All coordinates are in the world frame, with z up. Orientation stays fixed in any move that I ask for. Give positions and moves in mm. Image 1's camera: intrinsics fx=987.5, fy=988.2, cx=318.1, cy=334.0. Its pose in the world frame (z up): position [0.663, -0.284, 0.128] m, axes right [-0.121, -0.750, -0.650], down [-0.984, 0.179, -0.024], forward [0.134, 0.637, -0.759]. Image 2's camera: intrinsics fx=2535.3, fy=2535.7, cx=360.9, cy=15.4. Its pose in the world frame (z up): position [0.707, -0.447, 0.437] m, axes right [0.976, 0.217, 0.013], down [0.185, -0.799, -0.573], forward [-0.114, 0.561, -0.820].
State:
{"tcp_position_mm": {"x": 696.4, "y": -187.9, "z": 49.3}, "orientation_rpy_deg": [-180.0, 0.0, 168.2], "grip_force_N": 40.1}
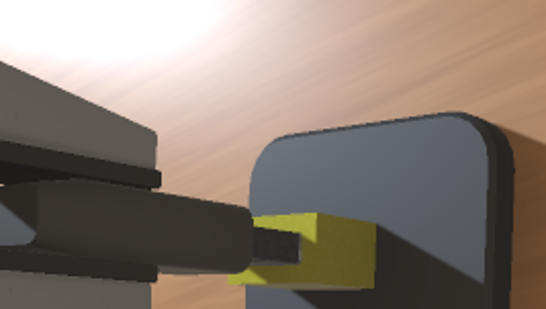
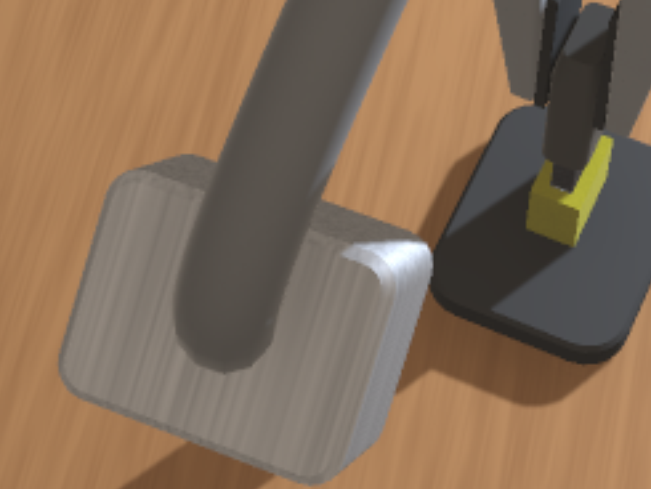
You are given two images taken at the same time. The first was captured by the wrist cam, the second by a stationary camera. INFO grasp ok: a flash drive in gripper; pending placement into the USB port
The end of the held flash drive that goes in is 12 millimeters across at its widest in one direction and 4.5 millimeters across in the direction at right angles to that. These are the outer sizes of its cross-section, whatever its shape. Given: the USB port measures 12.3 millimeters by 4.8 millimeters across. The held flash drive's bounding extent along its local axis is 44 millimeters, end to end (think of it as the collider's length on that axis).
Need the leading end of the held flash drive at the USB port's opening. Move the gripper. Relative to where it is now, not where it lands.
{"x": 0.0, "y": -0.1, "z": -0.2}
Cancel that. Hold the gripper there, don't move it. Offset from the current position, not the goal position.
{"x": 0.0, "y": 0.0, "z": 0.0}
